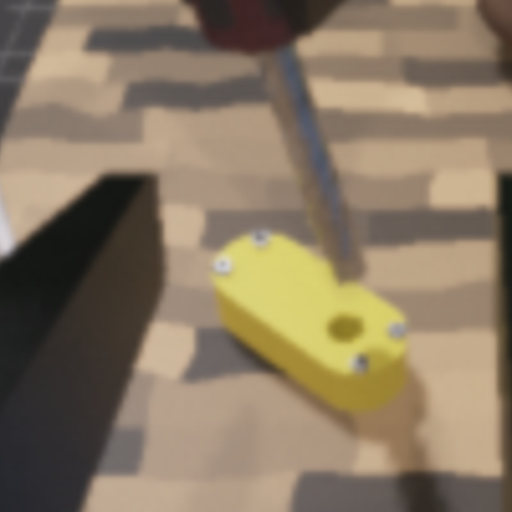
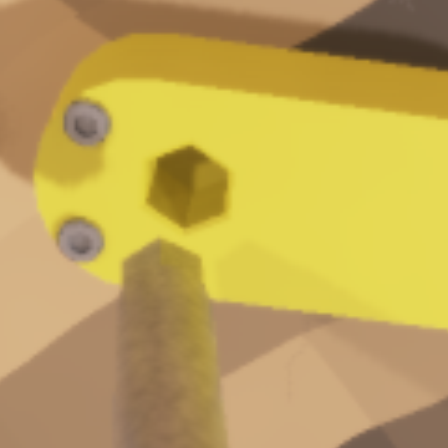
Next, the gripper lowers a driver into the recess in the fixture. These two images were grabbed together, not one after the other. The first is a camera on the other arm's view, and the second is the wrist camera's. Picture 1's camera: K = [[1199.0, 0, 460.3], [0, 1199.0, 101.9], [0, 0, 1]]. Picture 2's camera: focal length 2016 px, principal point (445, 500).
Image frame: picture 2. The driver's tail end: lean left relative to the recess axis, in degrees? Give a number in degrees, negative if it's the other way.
-5

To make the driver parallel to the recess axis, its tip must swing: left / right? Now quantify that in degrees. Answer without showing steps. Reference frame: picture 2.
Right, 5 degrees

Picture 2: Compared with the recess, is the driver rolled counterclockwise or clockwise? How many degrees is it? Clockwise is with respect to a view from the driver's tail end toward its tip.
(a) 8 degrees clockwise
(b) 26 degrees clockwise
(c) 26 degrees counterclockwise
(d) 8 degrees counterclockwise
d

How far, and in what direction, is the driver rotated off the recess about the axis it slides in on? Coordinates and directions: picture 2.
8 degrees counterclockwise

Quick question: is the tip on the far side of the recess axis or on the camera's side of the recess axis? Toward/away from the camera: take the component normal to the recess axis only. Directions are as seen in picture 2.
Far side

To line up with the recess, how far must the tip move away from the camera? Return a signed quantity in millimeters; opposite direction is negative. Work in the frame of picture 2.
-1.9

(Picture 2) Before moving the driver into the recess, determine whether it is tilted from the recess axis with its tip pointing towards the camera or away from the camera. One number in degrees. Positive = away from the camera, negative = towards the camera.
9
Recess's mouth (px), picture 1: (345, 327)
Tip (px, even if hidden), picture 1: (349, 273)
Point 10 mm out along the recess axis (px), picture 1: (344, 301)
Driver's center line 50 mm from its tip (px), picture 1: (299, 124)
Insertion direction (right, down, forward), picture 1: [-0.03, 0.78, 0.62]
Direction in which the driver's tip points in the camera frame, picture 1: [0.16, 0.75, 0.64]
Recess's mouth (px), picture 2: (186, 189)
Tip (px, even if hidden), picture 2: (162, 278)
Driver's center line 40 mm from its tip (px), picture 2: (170, 428)
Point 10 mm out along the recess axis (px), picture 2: (176, 227)
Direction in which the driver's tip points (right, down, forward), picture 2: [-0.14, -0.41, 0.90]
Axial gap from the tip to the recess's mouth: 18.5 mm
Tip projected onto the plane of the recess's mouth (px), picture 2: (182, 205)
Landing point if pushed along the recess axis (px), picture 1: (351, 323)

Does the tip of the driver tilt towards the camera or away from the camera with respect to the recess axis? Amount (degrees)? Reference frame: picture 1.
Away, 1 degree
